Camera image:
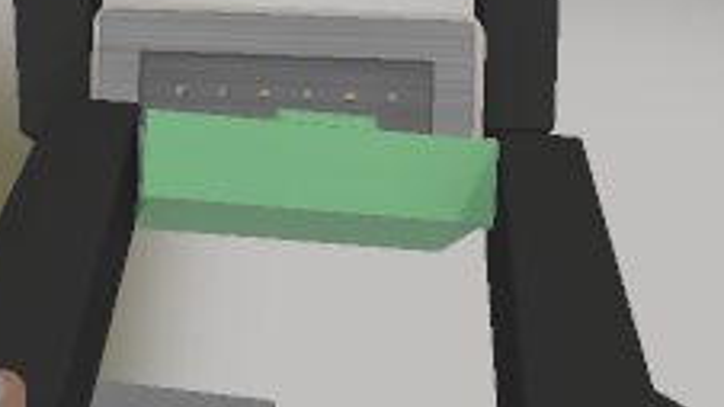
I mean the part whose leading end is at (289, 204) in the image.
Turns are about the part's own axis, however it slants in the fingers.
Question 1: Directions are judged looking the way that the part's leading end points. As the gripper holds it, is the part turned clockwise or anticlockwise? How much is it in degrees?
anticlockwise, 2 deg

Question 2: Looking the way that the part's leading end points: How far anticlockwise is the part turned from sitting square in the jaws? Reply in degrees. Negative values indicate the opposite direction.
2

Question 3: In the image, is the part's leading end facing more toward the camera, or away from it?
away

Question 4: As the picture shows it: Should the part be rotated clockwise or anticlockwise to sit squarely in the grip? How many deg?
clockwise, 2 deg
